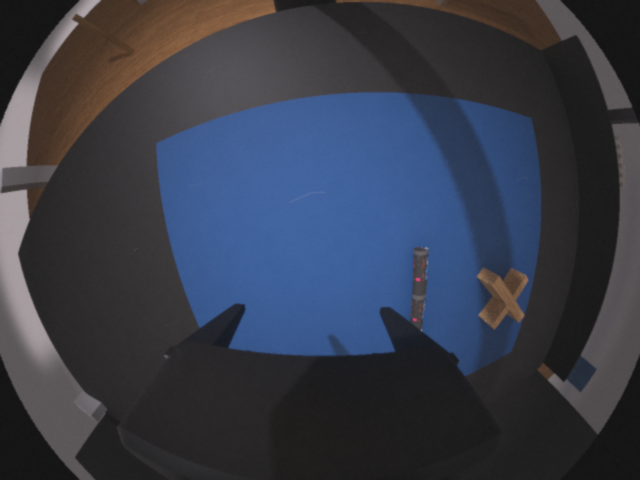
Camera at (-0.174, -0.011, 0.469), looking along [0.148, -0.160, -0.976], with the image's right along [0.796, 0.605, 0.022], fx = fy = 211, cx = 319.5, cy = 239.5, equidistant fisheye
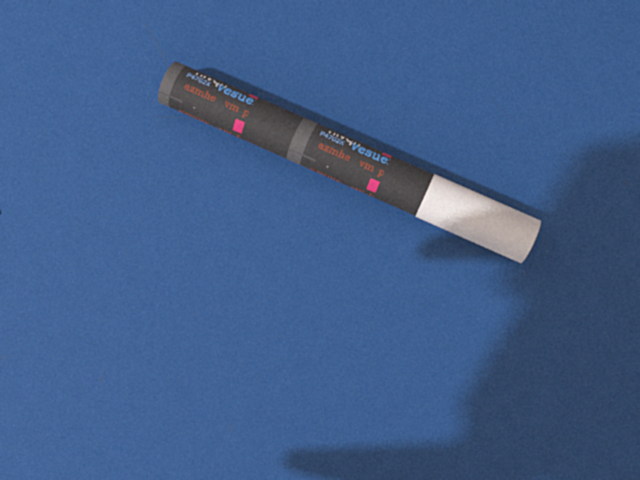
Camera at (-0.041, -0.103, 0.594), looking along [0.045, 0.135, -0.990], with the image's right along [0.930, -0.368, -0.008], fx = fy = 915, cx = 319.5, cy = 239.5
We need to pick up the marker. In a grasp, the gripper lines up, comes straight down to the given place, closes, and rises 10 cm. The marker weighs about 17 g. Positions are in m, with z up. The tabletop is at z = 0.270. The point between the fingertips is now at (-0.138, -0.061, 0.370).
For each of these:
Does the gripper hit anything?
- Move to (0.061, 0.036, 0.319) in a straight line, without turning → No.
